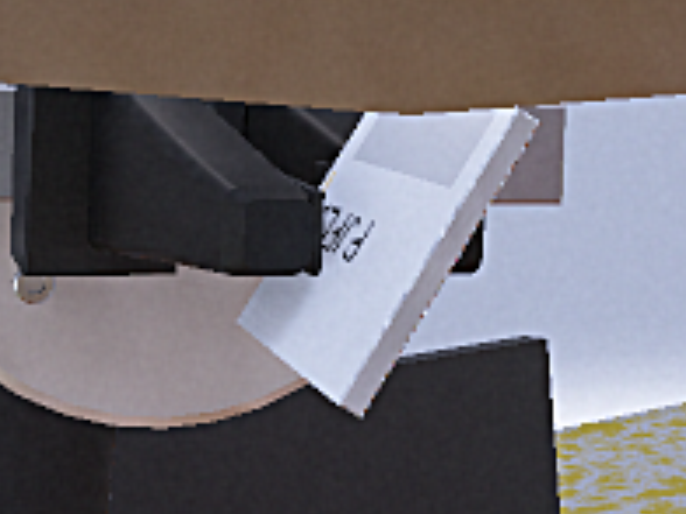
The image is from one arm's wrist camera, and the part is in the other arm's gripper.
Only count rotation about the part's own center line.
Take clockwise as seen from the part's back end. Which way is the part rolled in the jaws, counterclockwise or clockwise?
Counterclockwise
